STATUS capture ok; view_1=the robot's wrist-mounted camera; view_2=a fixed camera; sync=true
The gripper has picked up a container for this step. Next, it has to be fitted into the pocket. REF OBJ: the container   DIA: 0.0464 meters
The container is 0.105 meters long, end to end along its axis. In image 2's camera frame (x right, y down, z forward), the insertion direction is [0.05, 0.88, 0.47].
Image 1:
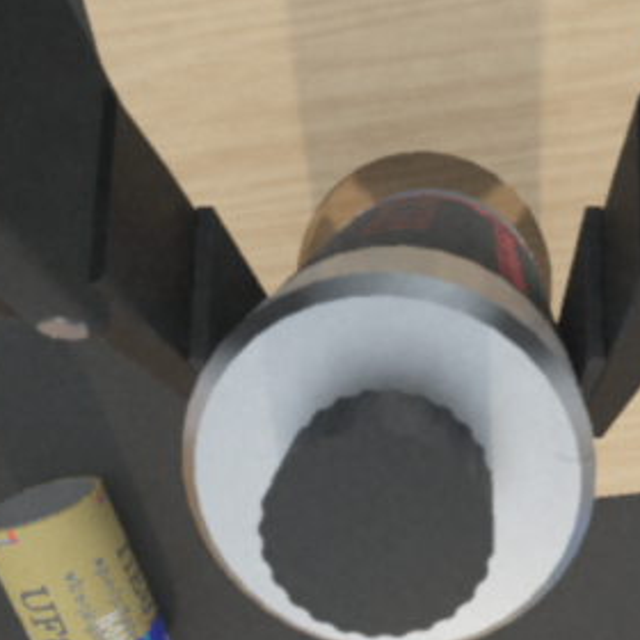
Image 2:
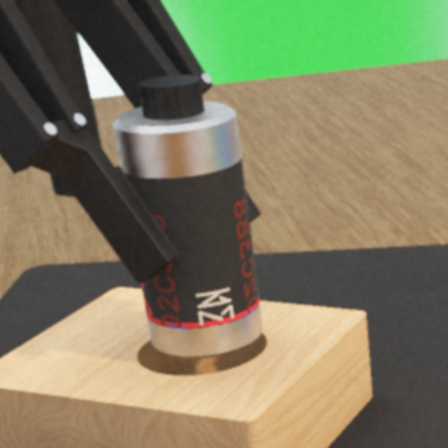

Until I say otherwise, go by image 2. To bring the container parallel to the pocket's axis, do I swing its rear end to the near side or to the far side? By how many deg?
0 degrees
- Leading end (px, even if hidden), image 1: (431, 304)
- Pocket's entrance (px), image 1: (424, 289)
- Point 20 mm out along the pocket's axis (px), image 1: (418, 309)
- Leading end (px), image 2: (208, 337)
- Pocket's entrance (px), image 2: (202, 348)
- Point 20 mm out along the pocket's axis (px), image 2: (195, 303)
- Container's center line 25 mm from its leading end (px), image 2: (199, 281)
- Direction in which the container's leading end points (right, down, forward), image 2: [0.05, 0.88, 0.47]
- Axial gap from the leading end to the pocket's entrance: 4.5 mm
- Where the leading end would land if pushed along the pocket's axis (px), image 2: (209, 347)
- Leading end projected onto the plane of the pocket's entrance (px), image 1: (432, 300)
